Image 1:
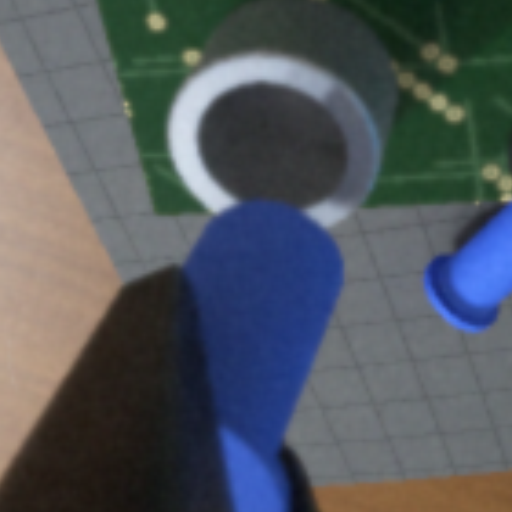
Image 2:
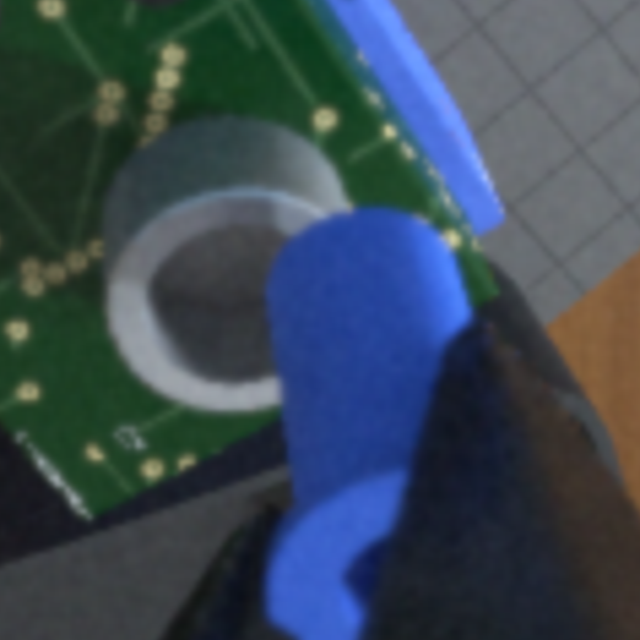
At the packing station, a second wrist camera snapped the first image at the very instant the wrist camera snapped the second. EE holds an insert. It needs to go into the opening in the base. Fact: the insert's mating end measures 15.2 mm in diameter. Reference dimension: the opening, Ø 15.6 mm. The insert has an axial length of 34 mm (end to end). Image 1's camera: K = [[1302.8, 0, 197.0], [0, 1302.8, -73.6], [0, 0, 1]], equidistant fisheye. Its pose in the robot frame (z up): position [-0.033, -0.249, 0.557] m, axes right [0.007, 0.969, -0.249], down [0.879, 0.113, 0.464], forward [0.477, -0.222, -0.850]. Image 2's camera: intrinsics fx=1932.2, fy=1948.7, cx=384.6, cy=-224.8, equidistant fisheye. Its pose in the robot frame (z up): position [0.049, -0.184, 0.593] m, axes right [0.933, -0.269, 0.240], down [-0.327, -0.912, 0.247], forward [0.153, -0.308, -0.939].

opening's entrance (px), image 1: [271, 149]
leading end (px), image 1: [270, 264]
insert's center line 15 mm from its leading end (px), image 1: [227, 354]
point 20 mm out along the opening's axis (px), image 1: [220, 269]
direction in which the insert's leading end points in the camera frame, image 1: [0.31, -0.34, 0.89]
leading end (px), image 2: [362, 288]
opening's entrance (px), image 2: [239, 306]
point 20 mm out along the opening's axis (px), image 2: [266, 452]
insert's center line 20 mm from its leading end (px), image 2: [396, 450]
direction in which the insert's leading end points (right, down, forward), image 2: [-0.13, -0.34, 0.93]
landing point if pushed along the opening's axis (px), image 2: [352, 253]
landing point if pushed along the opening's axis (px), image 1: [282, 233]

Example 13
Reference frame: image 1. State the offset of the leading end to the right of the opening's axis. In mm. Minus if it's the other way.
4.2

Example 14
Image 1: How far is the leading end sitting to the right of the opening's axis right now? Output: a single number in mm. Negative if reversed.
4.2

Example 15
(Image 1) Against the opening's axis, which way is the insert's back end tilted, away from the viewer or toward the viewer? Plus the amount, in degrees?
toward, 2 deg

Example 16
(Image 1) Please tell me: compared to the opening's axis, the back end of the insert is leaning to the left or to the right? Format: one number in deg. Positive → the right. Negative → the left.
-3

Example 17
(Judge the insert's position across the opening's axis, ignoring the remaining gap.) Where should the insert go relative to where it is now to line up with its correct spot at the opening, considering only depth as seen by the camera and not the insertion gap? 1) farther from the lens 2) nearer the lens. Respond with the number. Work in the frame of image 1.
2

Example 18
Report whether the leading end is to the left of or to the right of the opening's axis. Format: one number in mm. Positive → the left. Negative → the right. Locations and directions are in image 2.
-10.0

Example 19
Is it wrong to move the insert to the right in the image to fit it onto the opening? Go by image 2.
Yes
